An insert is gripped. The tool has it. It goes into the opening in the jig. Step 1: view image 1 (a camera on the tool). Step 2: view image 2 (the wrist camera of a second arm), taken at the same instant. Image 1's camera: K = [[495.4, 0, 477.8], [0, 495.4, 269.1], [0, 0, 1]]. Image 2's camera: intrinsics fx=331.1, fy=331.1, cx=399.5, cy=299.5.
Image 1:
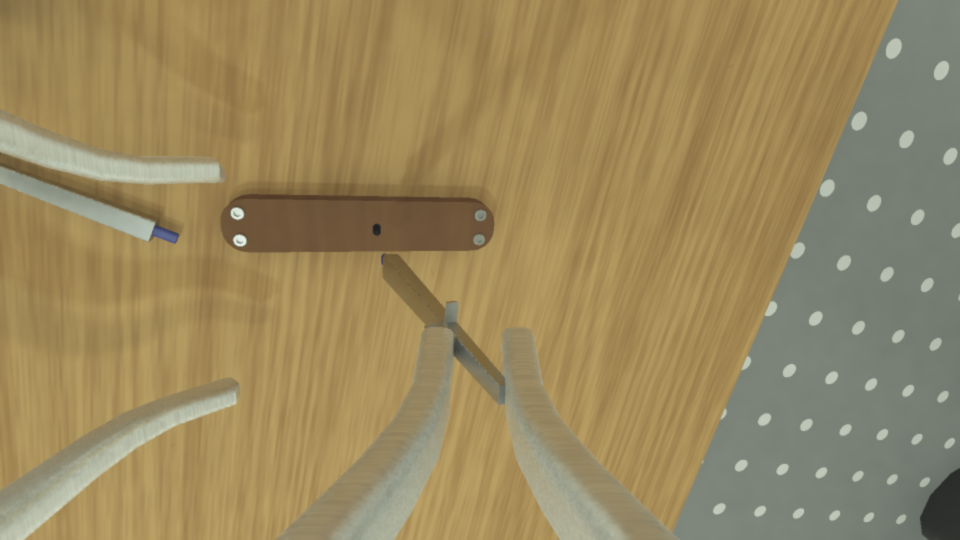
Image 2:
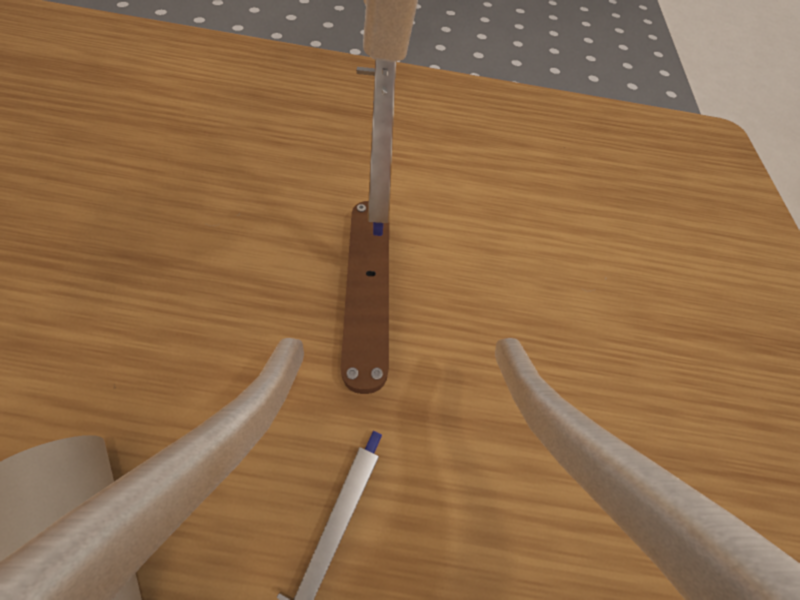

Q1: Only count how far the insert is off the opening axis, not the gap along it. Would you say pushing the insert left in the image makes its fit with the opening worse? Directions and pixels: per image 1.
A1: No
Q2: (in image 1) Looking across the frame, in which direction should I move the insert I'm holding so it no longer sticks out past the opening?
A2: To the left.
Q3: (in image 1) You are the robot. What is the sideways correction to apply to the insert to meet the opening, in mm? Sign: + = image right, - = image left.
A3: -1.0 mm
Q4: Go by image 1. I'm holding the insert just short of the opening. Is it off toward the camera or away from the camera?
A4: It's off away from the camera.
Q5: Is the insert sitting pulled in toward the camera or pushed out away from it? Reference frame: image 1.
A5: Pushed out away from the camera, 2.5 mm.
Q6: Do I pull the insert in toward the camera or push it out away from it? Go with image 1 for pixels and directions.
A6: Pull it in toward the camera, 2.5 mm.
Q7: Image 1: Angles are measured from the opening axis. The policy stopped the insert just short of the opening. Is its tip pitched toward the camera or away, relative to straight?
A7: Its tip is pitched toward the camera.
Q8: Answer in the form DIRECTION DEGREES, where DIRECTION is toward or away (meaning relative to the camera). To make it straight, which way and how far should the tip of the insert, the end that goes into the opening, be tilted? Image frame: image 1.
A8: away 2
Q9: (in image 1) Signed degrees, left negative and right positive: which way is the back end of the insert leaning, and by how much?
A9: +13°
